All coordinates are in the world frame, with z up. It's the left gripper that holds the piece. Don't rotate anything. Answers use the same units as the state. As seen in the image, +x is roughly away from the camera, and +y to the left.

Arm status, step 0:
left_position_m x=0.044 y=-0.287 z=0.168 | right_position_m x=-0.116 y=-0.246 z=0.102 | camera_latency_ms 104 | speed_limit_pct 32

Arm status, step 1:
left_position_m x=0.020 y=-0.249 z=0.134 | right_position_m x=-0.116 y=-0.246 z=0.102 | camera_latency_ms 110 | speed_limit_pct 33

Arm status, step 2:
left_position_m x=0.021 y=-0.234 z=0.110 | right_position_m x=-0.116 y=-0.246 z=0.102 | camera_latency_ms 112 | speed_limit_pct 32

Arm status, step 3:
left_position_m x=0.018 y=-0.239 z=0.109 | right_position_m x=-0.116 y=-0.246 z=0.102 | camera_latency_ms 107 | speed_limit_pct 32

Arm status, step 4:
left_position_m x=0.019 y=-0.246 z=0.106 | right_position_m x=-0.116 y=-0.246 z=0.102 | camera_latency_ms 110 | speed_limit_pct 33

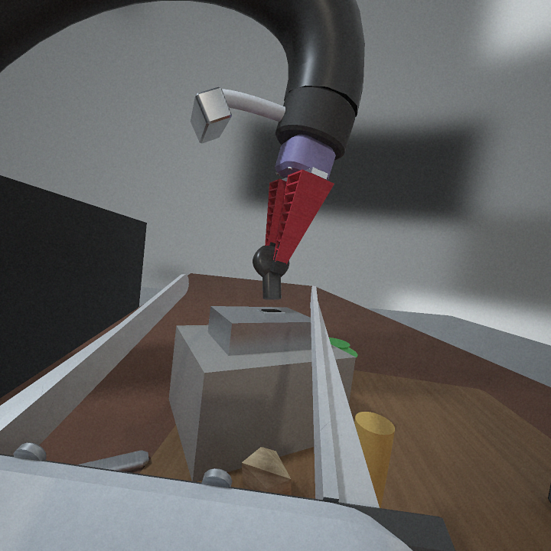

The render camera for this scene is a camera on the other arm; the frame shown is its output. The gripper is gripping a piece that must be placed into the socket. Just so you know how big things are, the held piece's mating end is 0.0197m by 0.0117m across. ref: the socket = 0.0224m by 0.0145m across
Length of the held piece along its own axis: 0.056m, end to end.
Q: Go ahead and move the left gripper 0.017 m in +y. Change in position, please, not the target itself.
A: x=0.000 y=0.017 z=0.000
